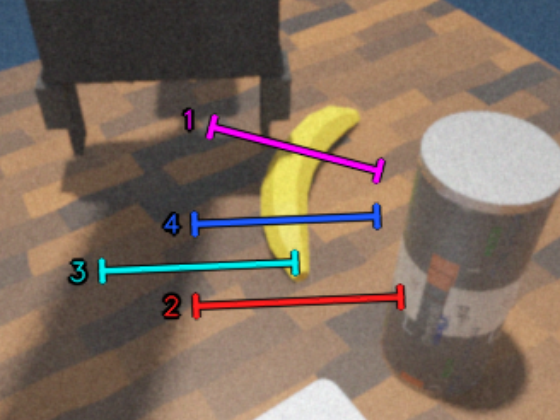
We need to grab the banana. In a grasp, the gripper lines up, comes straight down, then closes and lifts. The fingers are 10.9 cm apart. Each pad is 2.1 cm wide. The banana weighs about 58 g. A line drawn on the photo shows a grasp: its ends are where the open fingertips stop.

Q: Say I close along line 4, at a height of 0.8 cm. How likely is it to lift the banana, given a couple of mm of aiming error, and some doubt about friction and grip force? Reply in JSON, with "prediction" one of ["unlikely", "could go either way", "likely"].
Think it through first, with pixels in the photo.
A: Open fingertips: (194, 224) and (376, 216)
Way in: clear.
The fingers overlap it by 1.6 cm from their tips.
Width at the pads: 2.7 cm
Once gripped, the pads press on it head-on.
Weight: about 58 g
Center of mass: (300, 172), 4.0 cm horizontally from the middle of where it's gripped
The pads can hold that.
Answer: {"prediction": "likely"}
